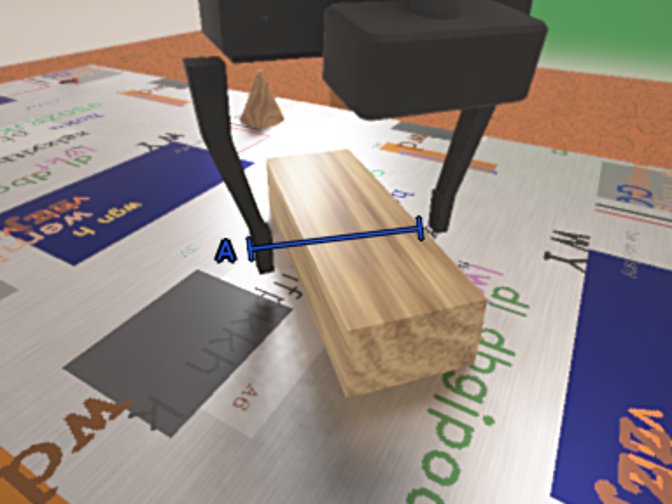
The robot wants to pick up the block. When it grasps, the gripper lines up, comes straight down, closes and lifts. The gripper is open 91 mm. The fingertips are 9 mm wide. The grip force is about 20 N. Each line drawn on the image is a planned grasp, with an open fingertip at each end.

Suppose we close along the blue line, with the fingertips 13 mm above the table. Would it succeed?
Yes.
